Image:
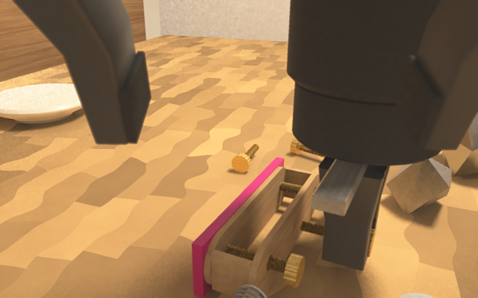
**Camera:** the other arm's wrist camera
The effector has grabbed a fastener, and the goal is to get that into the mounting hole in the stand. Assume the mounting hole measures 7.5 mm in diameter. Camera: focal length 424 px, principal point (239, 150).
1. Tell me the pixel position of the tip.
(301, 225)
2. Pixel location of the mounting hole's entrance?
(295, 223)
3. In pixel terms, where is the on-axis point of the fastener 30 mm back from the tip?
(357, 239)
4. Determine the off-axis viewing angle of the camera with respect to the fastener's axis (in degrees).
77°
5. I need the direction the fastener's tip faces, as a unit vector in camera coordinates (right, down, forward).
[-0.90, -0.18, 0.39]
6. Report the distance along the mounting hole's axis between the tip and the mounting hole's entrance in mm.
3.6 mm
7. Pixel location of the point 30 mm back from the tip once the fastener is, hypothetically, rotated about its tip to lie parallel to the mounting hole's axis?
(357, 239)
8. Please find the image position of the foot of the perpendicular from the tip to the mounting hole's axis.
(301, 224)
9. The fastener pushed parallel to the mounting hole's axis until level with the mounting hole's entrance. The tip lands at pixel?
(295, 223)
